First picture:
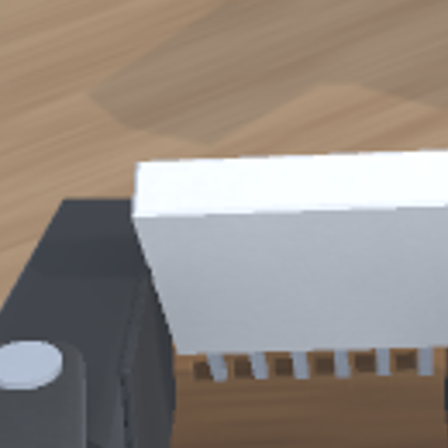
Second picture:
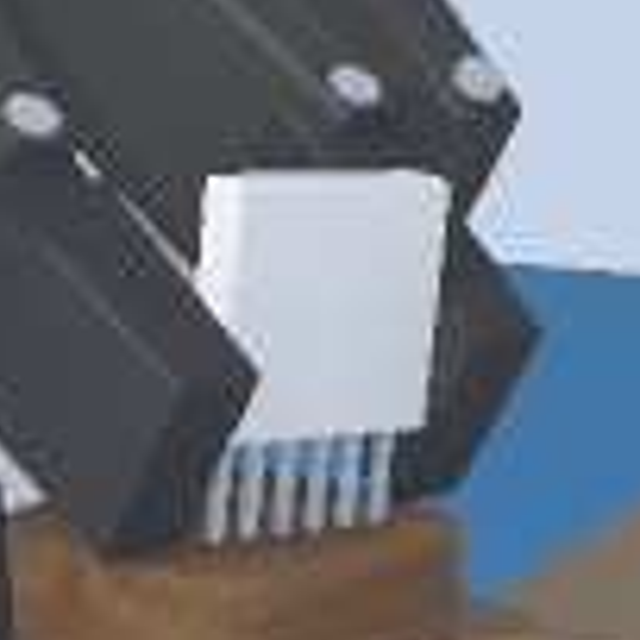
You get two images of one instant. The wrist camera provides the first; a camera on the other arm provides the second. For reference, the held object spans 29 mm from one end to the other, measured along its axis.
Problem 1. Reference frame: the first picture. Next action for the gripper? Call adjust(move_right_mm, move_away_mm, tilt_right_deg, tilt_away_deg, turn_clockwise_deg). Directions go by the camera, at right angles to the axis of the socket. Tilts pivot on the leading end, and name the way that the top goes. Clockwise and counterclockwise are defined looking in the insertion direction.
adjust(-1.6, 1.0, 4, -4, -3)
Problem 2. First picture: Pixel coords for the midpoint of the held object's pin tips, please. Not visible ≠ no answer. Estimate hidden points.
(322, 372)
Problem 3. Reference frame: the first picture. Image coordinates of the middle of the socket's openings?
(303, 365)
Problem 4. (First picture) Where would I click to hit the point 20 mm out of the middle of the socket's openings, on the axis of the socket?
(302, 260)
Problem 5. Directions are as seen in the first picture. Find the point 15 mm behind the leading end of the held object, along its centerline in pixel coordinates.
(310, 285)
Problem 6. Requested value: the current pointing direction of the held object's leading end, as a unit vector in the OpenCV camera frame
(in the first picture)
[0.07, 0.48, 0.88]
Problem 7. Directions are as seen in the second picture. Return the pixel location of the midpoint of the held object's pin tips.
(296, 529)
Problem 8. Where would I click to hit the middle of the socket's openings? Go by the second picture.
(318, 539)
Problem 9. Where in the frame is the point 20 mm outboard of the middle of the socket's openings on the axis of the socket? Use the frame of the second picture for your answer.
(318, 300)
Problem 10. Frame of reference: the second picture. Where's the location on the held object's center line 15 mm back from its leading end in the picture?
(313, 352)
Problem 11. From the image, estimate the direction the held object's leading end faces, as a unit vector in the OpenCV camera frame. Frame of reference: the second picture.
[-0.11, 0.95, 0.31]
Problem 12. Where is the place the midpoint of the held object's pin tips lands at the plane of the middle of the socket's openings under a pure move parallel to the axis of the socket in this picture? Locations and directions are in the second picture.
(296, 539)
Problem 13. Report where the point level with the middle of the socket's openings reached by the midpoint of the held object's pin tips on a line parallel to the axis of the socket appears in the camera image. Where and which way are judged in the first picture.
(322, 376)
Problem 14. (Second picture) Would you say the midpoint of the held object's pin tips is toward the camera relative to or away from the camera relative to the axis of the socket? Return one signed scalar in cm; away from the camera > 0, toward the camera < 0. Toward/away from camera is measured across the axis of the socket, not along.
-0.03
